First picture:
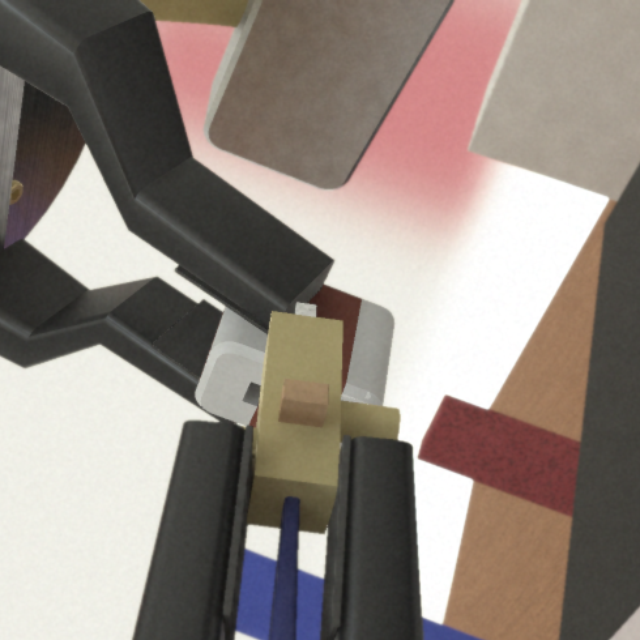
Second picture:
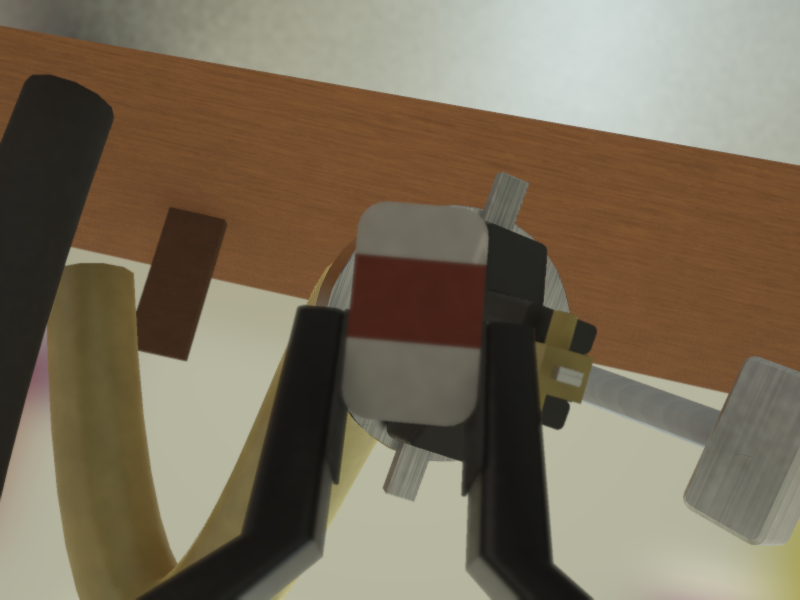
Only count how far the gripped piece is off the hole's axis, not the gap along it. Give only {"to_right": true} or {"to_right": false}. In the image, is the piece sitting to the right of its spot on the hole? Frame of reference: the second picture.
{"to_right": true}
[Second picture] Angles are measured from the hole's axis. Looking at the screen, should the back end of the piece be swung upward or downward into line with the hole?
downward
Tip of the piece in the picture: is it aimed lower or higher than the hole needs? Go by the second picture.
lower
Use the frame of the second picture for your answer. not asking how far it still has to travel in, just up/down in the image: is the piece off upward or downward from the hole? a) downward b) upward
a
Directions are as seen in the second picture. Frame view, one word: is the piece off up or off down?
down
